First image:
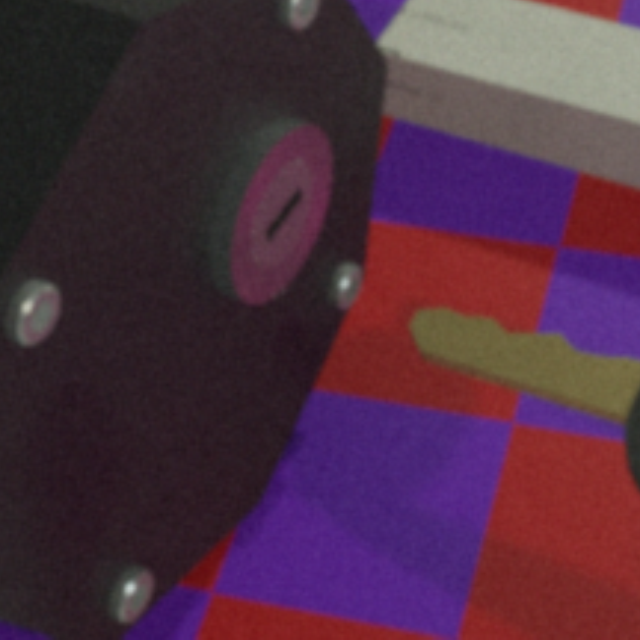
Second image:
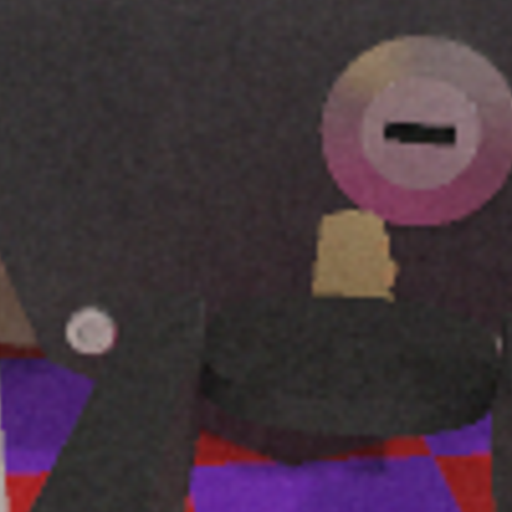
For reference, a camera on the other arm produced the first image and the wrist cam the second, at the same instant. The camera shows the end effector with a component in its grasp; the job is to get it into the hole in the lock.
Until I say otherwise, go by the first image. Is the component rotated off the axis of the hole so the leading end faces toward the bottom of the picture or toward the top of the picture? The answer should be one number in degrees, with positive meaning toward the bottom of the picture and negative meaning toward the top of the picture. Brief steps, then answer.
Leading end at (415, 323)
20 mm back along its center line: (566, 370)
If it were straight, that would be at (567, 379)
The difference has a component of 7.8 px toward the top of the picture
At about 8.87 px/mm, that's 7.8 / 8.87 = 0.9 mm
Its tail end leans asin(0.9 / 20) = 3° that way, so its leading end points toward the bottom of the picture
Answer: 3
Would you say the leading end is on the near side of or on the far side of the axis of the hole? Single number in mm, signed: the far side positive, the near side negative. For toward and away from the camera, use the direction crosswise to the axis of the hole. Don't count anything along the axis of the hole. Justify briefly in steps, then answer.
The first image: leading end at (415, 323), hole at (283, 214)
The second image: leading end at (359, 220), hole at (420, 133)
Let g be the gap along the axis, d the offset away from the first image's camera, and s the offset downward in the first image
s ≈ 6.9 mm
In the first image it looks 19.3 mm out along the axis: 0.9 g + 0.43 d - 0.01 s = 19.3
In the second image it looks 9.1 mm out along the axis: 0.32 g + 0.83 d + 0.45 s = 9.1
Solving: g = 22.2 mm, d = -1.3 mm
Answer: -1.3
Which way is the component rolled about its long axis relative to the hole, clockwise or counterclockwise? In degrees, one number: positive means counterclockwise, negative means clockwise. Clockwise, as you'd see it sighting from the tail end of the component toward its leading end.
1
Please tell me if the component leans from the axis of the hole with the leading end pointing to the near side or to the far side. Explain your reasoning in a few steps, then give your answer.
If it were straight, the component would be seen about 70° from end-on
It's seen about 66° from end-on
Its tail end leans 70 - 66 = 4° to the near side, so its leading end points to the far side
Answer: Far side
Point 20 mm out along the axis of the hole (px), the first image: (423, 263)
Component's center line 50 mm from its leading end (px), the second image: (347, 395)
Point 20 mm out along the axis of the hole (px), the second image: (421, 193)
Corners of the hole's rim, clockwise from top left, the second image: (385, 121), (456, 126), (454, 146), (384, 140)
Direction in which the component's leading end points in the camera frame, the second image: [0.02, -0.39, 0.92]
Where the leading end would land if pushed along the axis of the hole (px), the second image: (363, 151)
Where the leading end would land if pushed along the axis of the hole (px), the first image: (259, 265)
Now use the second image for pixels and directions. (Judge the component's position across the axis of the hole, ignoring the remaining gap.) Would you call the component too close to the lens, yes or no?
No
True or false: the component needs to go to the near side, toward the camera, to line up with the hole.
True
